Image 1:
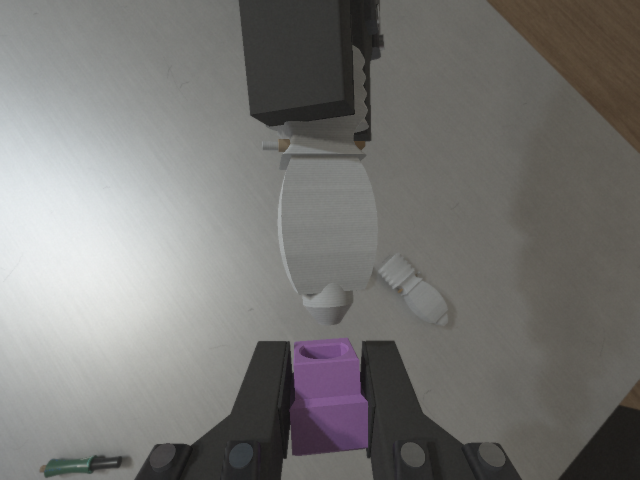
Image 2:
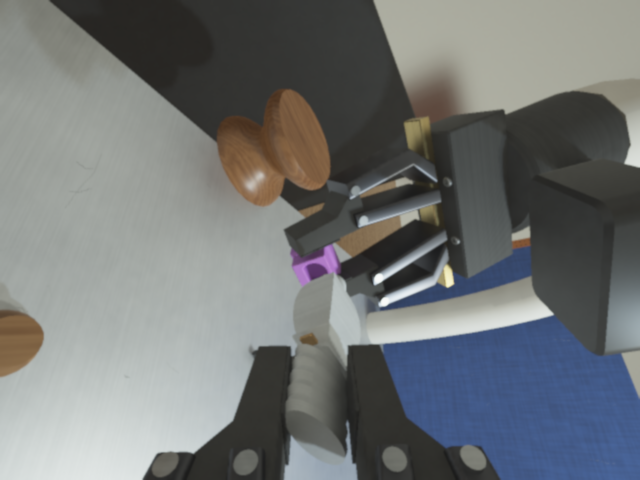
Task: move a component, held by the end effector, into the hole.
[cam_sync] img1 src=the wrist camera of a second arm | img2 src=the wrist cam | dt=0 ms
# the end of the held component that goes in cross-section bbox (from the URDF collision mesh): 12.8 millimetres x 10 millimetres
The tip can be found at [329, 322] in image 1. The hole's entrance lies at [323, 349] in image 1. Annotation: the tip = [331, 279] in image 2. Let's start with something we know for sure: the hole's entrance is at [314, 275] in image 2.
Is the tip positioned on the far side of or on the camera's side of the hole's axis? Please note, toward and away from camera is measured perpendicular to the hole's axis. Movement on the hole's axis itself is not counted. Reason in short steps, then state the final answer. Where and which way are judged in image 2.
Image 2: tip at [331, 279], hole at [314, 275]
Image 1: tip at [329, 322], hole at [323, 349]
Let g be the gap along the axis, d the offset away from image 2's camera, and s the offset to the right in image 2
s ≈ 8.0 mm
In image 2 it looks 1.1 mm out along the axis: 0.54 g + 0.84 d - 0.04 s = 1.1
In image 1 it looks 6.2 mm out along the axis: 0.94 g + 0.12 d - 0.33 s = 6.2
Solving: g = 10.0 mm, d = -4.7 mm
=> camera's side

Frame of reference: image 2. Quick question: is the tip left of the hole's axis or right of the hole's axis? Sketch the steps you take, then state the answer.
Tip at [331, 279], hole at [314, 275]
Gap along the axis ≈ 10.1 mm
Pushed straight in, it lands at [331, 267]
Its miss has a component of 16.8 px right
Scale that way ≈ 2.09 px/mm
Offset = 16.8 / 2.09 = 8.0 mm
=> right

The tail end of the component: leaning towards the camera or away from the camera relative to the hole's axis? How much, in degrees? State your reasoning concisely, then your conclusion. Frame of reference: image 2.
Tip at [331, 279]
50 mm back along its center line: [322, 373]
If it were straight, that would be at [331, 371]
The difference has a component of 2.9 px away from the camera
At about 2.31 px/mm, that's 2.9 / 2.31 = 1.3 mm
Its tail end leans asin(1.3 / 50) = 1° that way, so its tip points towards the camera
=> 1 degree away

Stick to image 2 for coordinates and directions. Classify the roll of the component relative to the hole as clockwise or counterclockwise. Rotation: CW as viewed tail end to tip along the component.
counterclockwise

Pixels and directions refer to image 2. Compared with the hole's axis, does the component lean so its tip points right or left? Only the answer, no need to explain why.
right

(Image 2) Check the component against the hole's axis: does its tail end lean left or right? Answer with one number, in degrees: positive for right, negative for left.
-3
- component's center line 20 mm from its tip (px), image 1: [325, 243]
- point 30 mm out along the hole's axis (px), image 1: [318, 243]
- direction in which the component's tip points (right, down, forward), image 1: [0.05, 1.00, -0.02]
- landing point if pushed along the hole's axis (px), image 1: [331, 362]

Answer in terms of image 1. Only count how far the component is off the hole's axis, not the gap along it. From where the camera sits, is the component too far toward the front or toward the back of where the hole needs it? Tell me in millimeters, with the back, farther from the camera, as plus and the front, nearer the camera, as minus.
-9.2 mm
